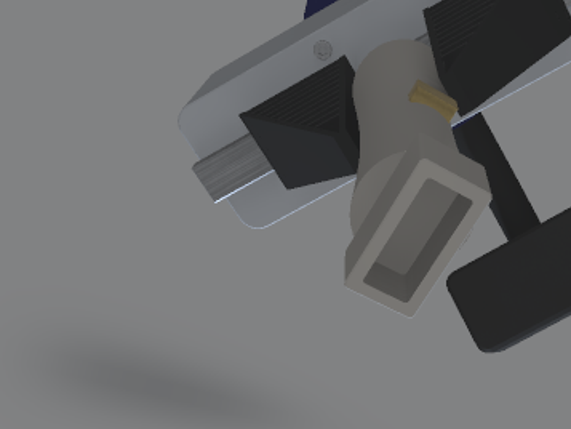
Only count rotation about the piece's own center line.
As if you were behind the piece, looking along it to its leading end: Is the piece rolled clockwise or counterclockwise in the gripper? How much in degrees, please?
Clockwise, 30°

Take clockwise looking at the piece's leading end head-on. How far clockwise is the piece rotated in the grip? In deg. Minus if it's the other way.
-30

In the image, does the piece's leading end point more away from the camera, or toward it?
Toward

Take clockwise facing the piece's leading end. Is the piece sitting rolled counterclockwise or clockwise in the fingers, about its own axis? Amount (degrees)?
Counterclockwise, 30°

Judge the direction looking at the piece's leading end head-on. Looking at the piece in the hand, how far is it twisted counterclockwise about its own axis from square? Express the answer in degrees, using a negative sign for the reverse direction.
30
